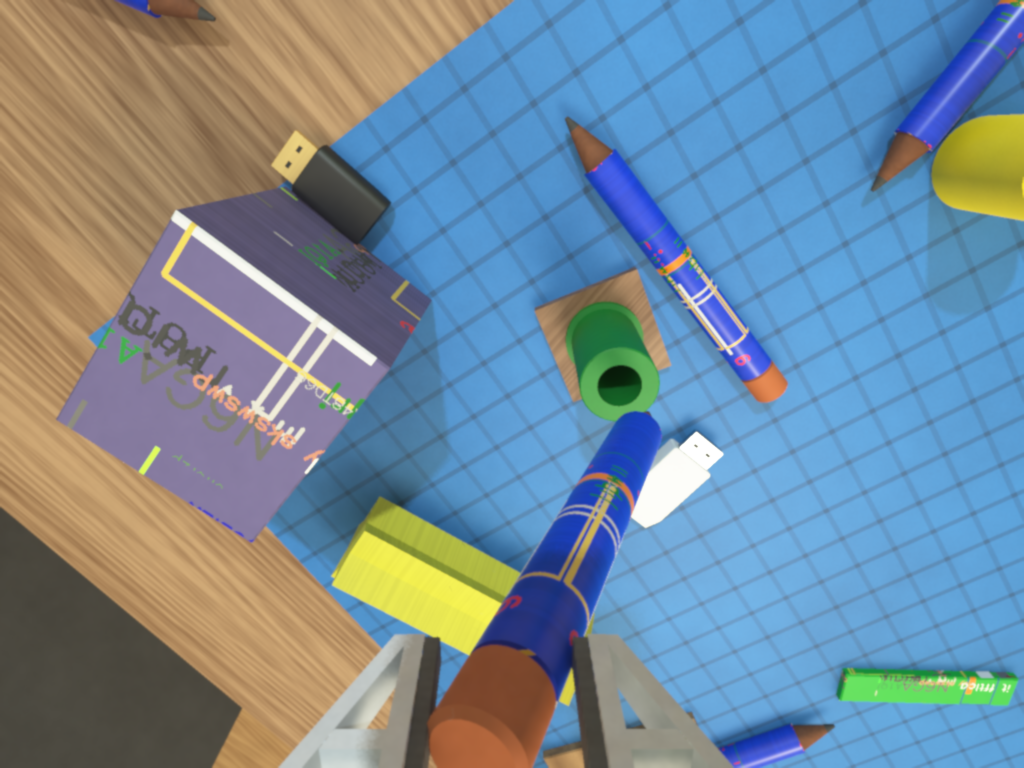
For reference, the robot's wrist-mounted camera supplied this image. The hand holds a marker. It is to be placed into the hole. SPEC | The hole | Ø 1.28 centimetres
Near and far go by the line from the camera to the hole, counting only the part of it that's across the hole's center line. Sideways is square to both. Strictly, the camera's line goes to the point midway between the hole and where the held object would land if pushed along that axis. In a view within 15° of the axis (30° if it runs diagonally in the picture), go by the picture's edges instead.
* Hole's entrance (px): [619, 385]
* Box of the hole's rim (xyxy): [597, 364, 642, 406]
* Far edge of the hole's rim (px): [626, 404]
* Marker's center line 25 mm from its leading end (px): [631, 445]
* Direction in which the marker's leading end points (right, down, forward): [0.36, -0.28, 0.89]
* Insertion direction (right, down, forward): [0.04, -0.38, 0.92]
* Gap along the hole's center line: 7.9 mm
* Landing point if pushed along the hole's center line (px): [643, 401]
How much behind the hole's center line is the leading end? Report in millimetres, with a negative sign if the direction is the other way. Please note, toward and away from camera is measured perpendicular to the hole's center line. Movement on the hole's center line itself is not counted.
7.2
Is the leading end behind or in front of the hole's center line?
Behind
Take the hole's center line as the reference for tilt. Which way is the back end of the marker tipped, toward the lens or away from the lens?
Toward the lens
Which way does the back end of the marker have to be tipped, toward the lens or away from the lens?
Away from the lens
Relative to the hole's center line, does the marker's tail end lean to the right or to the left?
Left
